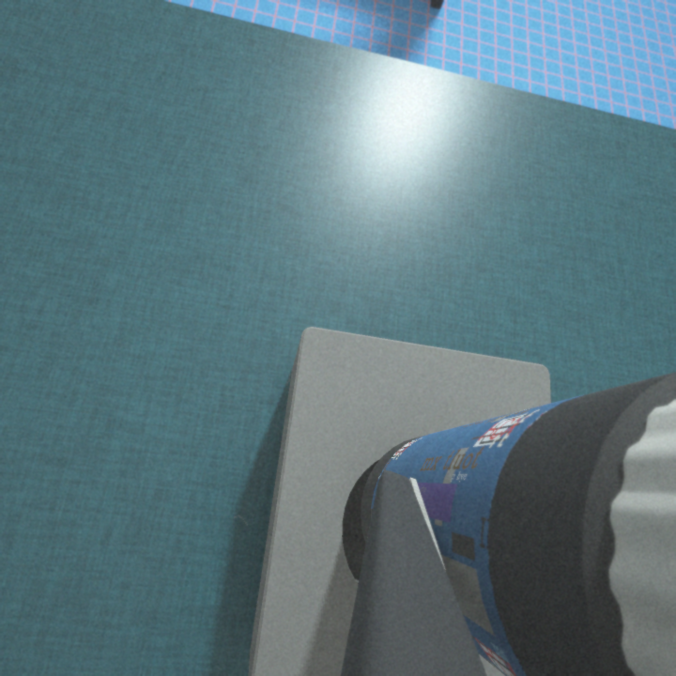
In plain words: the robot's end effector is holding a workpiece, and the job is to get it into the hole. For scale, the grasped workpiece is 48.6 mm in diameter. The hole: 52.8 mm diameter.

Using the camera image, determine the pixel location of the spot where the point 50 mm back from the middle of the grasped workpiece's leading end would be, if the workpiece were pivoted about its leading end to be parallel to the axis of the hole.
(520, 532)

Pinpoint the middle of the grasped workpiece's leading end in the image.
(432, 513)

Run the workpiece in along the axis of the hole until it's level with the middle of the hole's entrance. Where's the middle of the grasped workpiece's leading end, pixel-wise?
(423, 511)

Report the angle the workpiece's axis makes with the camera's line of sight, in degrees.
22°

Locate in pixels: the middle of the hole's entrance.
(418, 529)

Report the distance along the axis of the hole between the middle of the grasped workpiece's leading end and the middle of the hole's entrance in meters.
0.008 m

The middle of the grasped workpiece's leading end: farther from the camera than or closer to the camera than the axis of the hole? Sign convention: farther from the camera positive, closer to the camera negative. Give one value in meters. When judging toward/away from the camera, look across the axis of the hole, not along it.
0.000

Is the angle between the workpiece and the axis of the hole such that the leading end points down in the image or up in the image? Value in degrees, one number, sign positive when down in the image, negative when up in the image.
0

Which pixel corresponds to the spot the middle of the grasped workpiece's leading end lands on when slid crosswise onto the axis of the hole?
(427, 532)

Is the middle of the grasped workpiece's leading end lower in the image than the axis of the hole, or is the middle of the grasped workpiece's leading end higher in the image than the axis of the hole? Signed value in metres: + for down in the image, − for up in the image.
-0.006

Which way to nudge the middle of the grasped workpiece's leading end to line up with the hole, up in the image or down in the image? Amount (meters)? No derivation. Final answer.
down, 0.006 m
